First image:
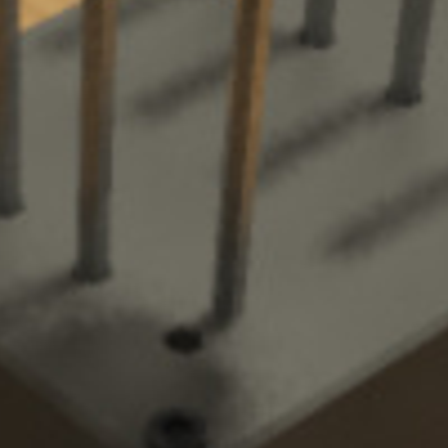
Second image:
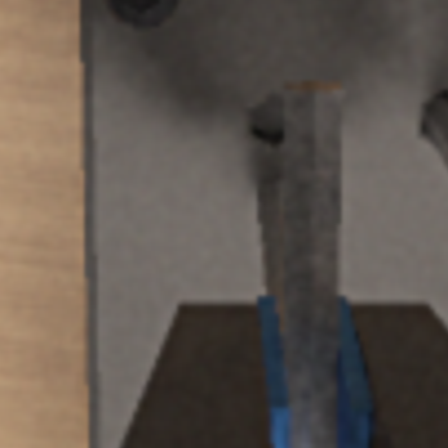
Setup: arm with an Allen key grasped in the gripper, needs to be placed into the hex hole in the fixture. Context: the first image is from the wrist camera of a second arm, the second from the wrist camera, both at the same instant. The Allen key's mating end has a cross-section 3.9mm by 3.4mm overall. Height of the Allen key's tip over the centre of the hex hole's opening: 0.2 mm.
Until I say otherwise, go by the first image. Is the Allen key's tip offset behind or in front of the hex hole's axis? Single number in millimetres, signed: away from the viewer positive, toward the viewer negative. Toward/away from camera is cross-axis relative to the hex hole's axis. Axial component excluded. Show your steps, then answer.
The first image: tip at (226,310), hex hole at (183,338)
The second image: tip at (275,198), hex hole at (274,122)
Let g be the gap along the axis, d the offset away from the first image's camera, and s the offset to the right in the first image
s ≈ 4.6 mm
In the first image it looks 3.4 mm out along the axis: 0.75 g + 0.66 d - 0.01 s = 3.4
In the second image it looks 6.6 mm out along the axis: 0.22 g + 0.85 d + 0.47 s = 6.6
Solving: g = 0.0 mm, d = 5.2 mm
Answer: 5.2
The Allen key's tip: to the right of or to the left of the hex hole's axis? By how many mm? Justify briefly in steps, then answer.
Tip at (226,310), hex hole at (183,338)
Gap along the axis ≈ 0.2 mm
Pushed straight in, it lands at (226,311)
Its miss has a component of 40.9 px to the right
Scale that way ≈ 8.87 px/mm
Offset = 40.9 / 8.87 = 4.6 mm
Answer: 4.6 mm right
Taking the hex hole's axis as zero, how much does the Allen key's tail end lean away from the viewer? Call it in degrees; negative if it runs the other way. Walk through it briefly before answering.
If it were straight, the Allen key would be seen about 50° from end-on
It's seen about 48° from end-on
Its tail end leans 50 - 48 = 2° toward the viewer, so its tip points away from the viewer
Answer: -2
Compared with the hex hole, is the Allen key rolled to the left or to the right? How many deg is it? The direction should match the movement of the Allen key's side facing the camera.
0°
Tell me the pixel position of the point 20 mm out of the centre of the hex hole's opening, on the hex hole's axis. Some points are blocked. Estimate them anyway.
(192,194)
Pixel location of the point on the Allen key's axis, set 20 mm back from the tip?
(239,170)
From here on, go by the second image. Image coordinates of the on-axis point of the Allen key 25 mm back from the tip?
(286,272)
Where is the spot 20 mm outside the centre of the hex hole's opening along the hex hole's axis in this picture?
(287,175)
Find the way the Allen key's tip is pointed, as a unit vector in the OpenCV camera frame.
[0.00, -0.25, 0.97]
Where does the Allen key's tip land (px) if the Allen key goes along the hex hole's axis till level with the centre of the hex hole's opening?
(275,197)
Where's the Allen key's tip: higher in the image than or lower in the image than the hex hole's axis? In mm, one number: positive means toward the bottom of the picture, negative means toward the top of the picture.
6.8
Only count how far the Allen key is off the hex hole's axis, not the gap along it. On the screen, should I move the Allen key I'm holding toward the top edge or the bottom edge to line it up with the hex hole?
top
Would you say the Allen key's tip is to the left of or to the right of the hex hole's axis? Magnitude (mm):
0.2 mm right
